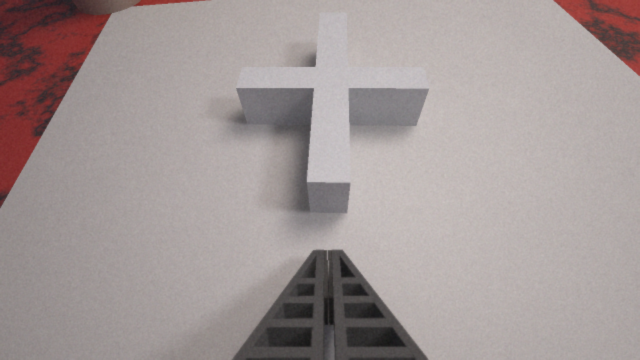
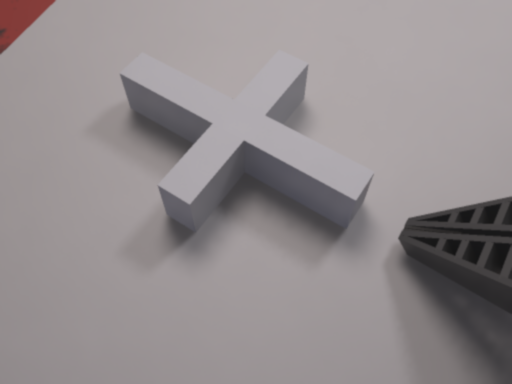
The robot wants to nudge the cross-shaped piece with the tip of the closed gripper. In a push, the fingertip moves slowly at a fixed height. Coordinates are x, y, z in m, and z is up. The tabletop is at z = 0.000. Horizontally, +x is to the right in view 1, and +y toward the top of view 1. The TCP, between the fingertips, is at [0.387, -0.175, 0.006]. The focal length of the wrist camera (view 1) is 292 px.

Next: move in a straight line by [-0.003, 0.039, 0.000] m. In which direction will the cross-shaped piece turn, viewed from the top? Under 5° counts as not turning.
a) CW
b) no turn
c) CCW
b

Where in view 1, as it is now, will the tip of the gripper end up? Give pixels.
[319, 182]

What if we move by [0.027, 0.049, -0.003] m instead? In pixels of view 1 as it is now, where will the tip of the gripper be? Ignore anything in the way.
[379, 169]
